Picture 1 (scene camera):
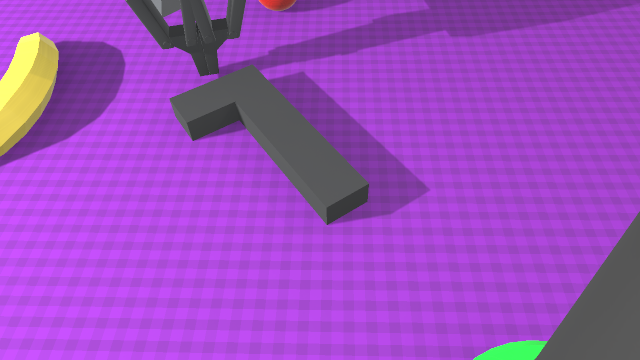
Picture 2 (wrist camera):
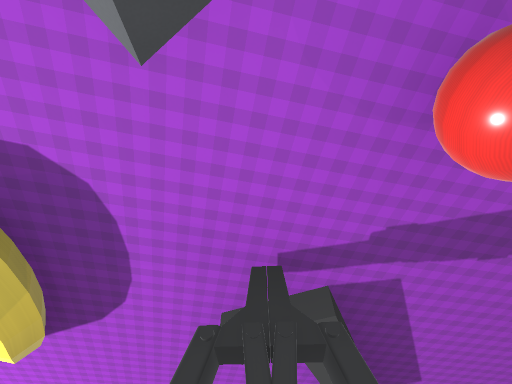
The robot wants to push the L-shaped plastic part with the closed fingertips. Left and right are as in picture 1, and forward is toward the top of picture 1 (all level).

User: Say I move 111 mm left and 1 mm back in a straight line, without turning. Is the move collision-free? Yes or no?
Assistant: No
